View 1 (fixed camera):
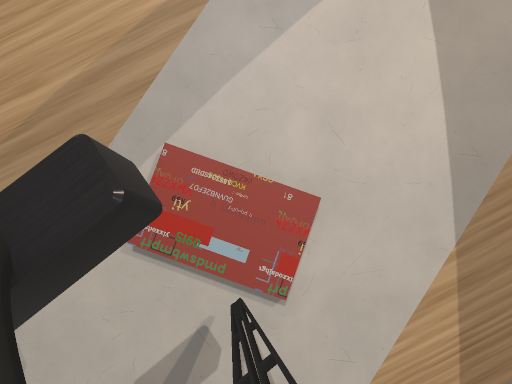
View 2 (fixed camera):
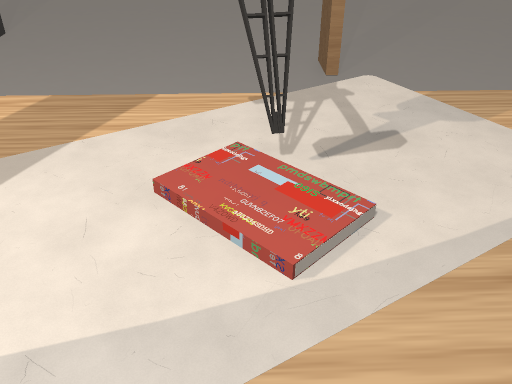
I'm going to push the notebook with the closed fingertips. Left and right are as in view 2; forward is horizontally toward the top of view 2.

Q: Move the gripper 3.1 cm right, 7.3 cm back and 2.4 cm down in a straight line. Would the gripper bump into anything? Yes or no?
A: Yes
